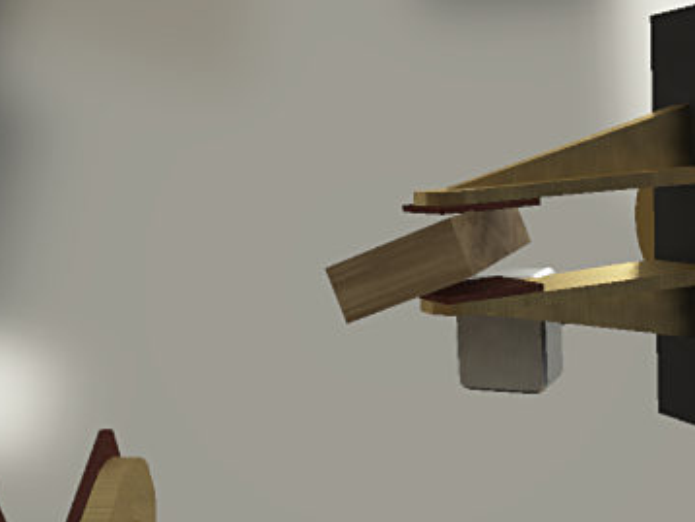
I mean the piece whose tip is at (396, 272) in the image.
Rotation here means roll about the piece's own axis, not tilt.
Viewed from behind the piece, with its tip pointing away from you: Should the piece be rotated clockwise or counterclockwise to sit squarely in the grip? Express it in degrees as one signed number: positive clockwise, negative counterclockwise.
-19
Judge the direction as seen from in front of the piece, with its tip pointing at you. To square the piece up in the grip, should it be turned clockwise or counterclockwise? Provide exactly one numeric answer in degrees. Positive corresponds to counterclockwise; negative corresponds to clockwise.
-19
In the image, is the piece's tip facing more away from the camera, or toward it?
toward
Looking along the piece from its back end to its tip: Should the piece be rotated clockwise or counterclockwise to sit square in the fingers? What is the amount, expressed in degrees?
counterclockwise, 19°
